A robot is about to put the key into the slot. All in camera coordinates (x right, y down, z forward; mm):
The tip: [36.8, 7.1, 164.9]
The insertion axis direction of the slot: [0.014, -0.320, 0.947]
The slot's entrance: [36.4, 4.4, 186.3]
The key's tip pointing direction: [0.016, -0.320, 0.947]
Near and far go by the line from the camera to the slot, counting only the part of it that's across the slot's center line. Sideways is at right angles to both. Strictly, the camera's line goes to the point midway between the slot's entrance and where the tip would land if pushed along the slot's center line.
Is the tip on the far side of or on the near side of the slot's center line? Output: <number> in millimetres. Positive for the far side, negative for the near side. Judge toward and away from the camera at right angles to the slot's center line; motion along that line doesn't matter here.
-3.4
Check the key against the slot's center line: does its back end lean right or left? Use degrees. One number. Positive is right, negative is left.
-0.1
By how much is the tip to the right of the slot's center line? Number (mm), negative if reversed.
2.7
